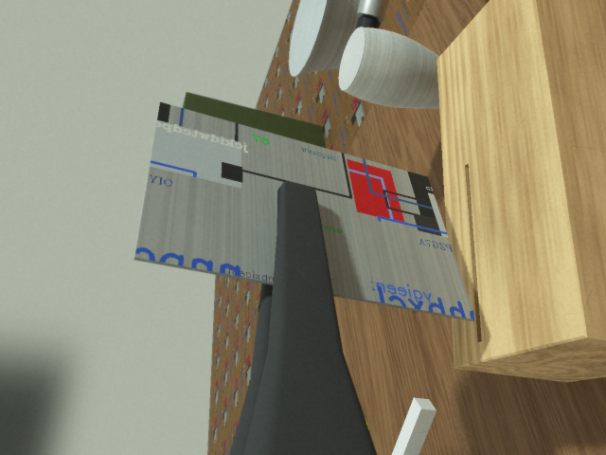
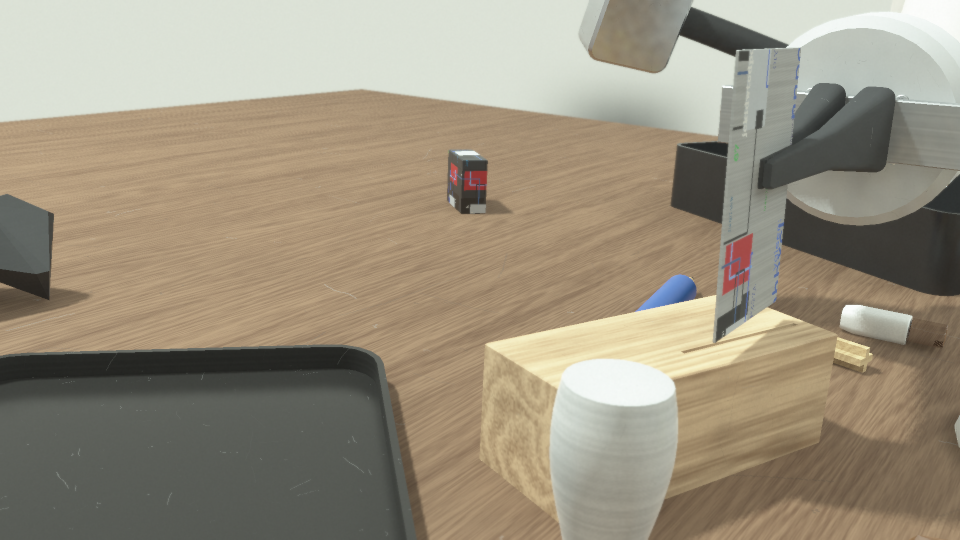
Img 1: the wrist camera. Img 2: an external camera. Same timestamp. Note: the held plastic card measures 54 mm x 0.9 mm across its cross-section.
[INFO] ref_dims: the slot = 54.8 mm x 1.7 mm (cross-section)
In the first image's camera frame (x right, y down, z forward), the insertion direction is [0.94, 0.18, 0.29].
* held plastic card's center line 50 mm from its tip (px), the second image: (760, 167)
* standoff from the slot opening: 7 mm
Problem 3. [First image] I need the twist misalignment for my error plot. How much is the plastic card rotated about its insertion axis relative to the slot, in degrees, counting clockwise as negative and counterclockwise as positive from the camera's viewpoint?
20°
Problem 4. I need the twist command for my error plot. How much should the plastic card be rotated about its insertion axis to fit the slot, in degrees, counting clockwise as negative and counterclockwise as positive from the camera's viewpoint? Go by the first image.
-20°
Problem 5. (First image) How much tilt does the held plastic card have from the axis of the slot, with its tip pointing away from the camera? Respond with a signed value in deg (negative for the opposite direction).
2
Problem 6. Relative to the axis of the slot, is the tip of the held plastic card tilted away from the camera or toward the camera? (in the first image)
away
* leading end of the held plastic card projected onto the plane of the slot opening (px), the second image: (743, 339)
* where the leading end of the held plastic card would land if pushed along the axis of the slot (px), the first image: (468, 245)
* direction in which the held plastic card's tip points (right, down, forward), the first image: [0.92, 0.21, 0.33]
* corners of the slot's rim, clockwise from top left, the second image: (681, 351), (792, 323), (796, 325), (685, 353)
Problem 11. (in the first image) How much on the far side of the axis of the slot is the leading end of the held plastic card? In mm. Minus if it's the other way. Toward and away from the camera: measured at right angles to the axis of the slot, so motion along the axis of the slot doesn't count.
2
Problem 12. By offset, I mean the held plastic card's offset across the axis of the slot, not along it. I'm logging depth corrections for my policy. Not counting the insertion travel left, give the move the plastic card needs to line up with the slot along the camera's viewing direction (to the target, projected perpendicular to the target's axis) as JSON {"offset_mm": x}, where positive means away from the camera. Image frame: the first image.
{"offset_mm": -2}
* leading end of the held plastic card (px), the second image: (746, 320)
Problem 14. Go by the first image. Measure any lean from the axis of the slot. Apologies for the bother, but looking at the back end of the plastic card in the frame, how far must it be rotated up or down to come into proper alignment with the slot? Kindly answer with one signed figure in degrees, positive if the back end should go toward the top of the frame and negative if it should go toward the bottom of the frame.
-2°
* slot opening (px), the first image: (472, 247)
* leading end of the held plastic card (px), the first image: (449, 241)
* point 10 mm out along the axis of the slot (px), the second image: (745, 308)
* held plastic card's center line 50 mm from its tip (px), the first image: (288, 203)
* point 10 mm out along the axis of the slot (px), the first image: (442, 241)
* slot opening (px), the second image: (741, 337)
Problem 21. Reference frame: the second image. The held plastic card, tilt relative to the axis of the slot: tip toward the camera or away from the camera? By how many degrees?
toward, 1°
